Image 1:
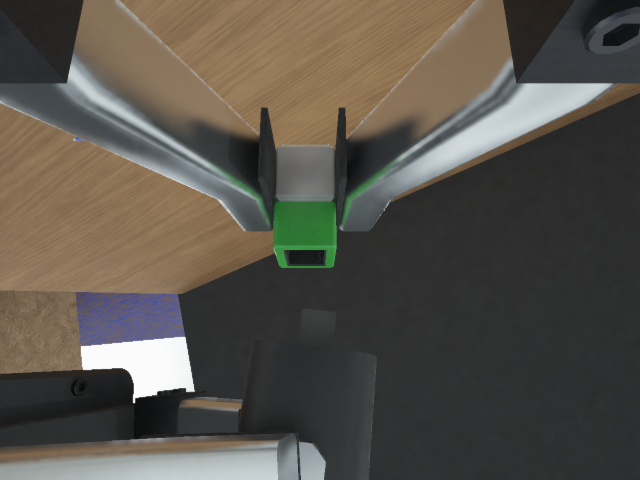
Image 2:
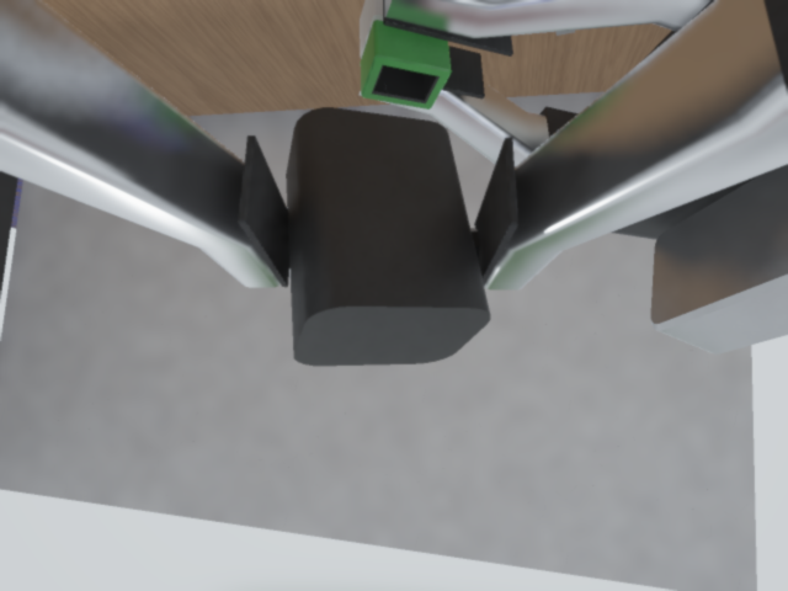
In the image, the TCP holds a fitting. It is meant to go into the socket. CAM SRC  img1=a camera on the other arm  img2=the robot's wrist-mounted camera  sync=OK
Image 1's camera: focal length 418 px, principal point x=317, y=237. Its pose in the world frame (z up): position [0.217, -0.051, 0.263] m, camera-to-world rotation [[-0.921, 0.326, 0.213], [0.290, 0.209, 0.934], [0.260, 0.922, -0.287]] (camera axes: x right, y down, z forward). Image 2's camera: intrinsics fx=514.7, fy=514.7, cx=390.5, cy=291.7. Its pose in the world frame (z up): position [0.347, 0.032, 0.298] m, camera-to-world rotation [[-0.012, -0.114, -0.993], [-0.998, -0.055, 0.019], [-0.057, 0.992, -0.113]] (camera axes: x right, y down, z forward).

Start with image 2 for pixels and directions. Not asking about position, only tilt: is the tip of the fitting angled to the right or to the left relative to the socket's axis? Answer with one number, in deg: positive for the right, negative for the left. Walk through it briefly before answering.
Tip at x=361, y=128
30 mm back along its center line: x=377, y=249
If it were straight, that would be at x=364, y=258
The difference has a component of 14.1 px to the right
At about 5.34 px/mm, that's 14.1 / 5.34 = 2.6 mm
Its tail end leans asin(2.6 / 30) = 5° that way, so its tip points to the left
Final answer: -5
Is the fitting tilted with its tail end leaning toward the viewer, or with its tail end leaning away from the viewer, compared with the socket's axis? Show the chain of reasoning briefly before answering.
If it were straight, the fitting would be seen about 52° from end-on
It's seen about 46° from end-on
Its tail end leans 52 - 46 = 6° toward the viewer, so its tip points away from the viewer
Final answer: Toward
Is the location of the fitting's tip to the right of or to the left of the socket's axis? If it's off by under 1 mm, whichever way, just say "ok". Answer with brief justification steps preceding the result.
Tip at x=361, y=128, socket at x=405, y=85
Gap along the axis ≈ 10.9 mm
Pushed straight in, it lands at x=360, y=87
Its miss has a component of 44.5 px to the left
Scale that way ≈ 4.59 px/mm
Offset = 44.5 / 4.59 = 9.7 mm
Final answer: Left
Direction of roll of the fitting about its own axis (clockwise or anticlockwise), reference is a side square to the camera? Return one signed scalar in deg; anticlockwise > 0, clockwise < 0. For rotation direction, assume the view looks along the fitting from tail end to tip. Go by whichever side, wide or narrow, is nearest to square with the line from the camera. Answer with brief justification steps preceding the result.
Across its tip, its midline runs from x=335, y=125 to x=386, y=131
Square to the camera, that would run from x=335, y=131 to x=387, y=125
So it's rolled about 19° clockwise
Final answer: -19
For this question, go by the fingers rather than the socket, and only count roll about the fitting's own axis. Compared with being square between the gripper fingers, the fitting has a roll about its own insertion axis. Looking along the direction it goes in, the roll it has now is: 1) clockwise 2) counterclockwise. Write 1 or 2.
1
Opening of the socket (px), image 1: x=305, y=258
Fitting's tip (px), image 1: x=319, y=315
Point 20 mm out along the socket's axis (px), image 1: x=304, y=354
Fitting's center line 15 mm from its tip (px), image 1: x=310, y=383
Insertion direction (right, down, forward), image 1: [0.00, -0.95, 0.32]
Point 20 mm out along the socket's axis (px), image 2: x=409, y=163
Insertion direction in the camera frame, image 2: [-0.04, -0.94, 0.35]
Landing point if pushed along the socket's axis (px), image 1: x=319, y=268
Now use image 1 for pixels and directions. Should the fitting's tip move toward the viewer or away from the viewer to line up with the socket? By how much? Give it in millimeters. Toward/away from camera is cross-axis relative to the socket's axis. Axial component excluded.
9.2 mm toward
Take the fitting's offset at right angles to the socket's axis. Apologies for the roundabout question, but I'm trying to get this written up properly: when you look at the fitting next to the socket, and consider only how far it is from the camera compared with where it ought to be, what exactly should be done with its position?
Move it closer to the camera
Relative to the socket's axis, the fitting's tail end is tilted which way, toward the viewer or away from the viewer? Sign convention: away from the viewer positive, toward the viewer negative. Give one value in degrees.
-3
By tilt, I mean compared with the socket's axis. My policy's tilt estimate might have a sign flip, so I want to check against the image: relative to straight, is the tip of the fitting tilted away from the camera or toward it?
The tip is tilted away from the camera.
